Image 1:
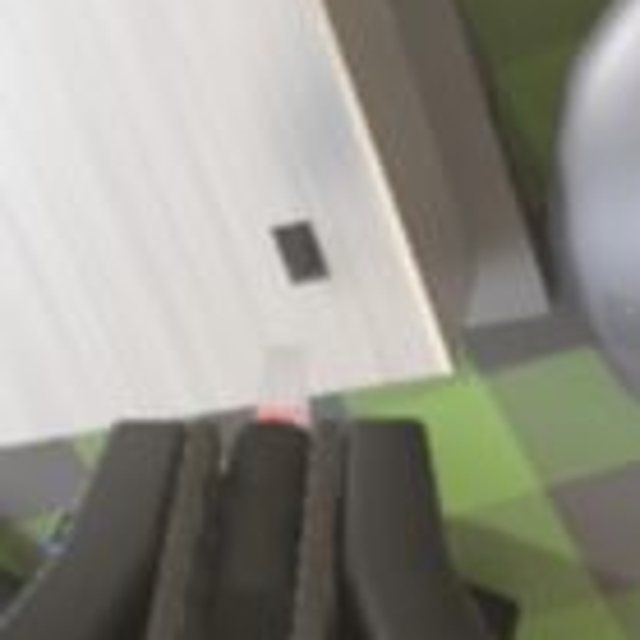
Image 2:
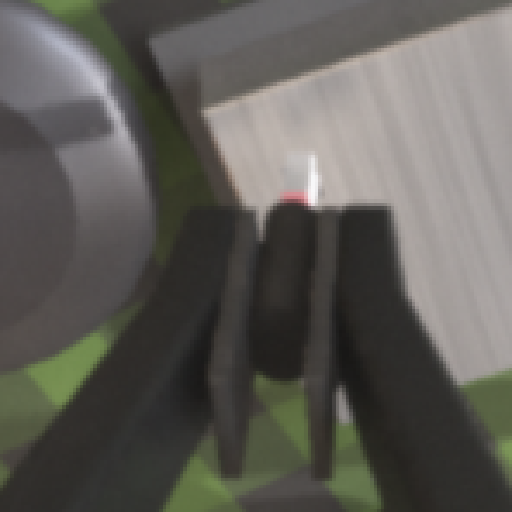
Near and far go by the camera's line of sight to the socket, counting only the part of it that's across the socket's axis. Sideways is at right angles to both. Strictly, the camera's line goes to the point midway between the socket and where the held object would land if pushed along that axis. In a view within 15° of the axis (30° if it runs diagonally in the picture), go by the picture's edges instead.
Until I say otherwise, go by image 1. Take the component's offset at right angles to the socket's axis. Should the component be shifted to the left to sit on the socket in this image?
Yes
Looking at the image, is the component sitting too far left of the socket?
No
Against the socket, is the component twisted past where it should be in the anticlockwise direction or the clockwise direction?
clockwise
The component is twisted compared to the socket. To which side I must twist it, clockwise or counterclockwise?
Counterclockwise
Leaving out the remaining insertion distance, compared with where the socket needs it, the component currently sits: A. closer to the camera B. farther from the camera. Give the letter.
B
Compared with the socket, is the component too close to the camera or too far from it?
Too far
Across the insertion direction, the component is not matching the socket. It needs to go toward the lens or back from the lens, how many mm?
Toward the lens, 6.9 mm.
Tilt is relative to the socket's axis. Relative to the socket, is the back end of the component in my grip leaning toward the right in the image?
Yes
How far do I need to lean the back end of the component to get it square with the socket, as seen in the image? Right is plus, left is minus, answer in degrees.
-7°
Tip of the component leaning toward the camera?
No
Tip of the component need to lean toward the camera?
Yes
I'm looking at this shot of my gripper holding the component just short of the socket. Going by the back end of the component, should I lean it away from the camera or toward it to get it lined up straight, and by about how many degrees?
Away from the camera, 6°
